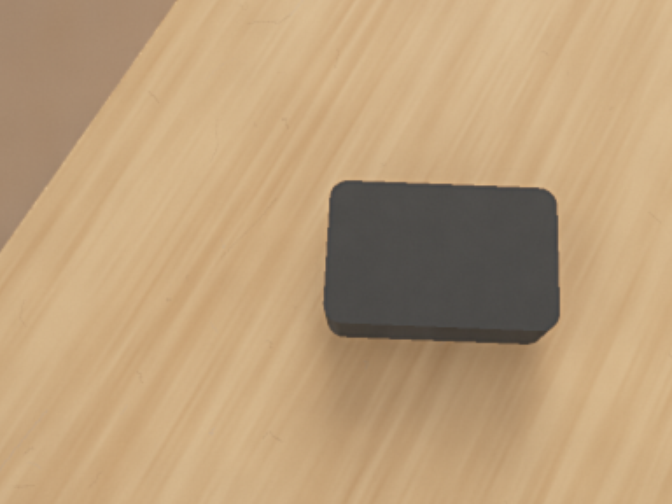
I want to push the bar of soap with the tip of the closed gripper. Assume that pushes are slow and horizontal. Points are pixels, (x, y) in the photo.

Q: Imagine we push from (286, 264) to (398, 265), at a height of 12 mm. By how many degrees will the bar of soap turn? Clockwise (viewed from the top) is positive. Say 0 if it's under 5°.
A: 0
